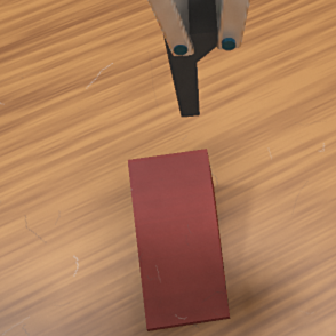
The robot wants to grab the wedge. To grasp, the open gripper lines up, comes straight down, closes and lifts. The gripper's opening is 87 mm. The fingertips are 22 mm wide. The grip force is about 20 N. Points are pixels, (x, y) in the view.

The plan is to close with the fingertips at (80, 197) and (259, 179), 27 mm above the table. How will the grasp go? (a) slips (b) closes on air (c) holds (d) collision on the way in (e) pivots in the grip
c
